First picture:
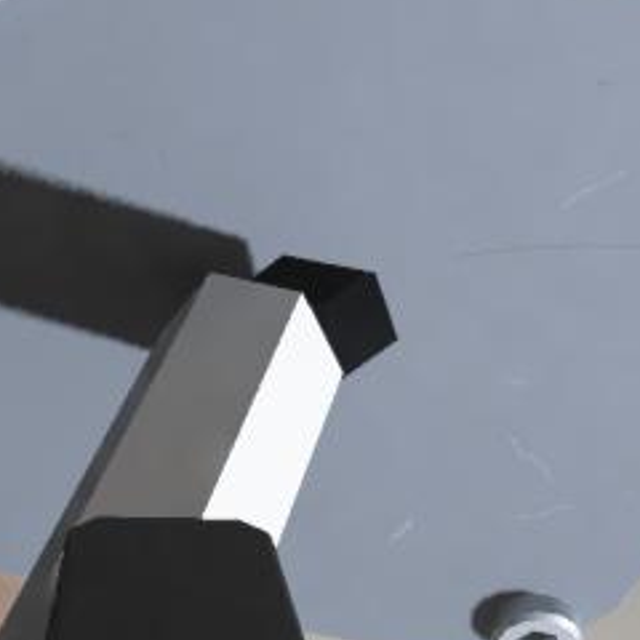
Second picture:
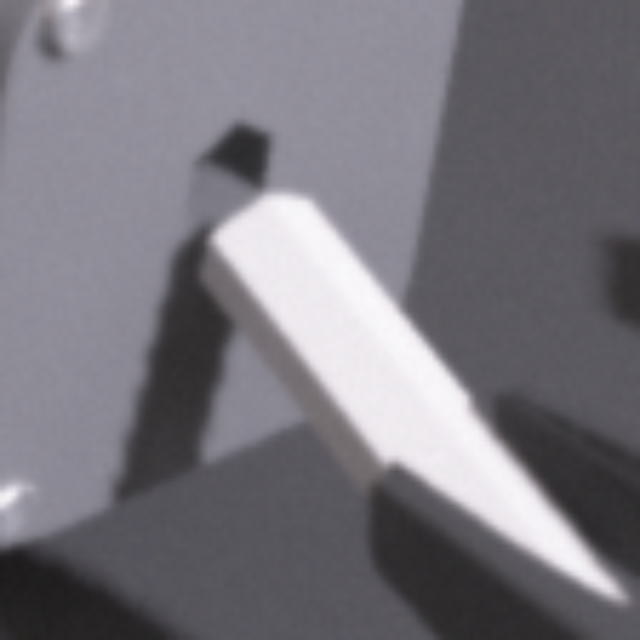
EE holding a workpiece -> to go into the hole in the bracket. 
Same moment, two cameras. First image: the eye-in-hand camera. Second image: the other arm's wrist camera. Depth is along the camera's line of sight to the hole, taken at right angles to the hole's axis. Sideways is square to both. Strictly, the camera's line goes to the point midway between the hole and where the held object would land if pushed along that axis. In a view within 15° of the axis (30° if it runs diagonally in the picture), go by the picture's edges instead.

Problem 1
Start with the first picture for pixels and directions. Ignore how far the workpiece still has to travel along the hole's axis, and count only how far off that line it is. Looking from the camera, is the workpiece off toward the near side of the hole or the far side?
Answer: Near side
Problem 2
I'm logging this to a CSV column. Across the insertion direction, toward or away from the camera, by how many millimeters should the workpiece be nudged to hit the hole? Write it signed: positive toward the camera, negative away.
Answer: -1
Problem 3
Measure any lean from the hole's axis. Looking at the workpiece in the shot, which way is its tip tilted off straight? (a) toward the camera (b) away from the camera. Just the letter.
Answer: b
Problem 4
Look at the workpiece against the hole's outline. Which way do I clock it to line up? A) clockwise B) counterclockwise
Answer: A
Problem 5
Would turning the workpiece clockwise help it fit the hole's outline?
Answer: Yes.
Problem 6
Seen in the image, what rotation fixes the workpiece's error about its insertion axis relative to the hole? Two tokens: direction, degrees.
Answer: clockwise 12
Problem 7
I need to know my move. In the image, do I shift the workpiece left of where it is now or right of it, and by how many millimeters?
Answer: Right of it, 3 mm
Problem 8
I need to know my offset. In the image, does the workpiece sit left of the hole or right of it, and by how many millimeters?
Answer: Left of it, 3 mm
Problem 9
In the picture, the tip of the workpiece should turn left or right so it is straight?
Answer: left
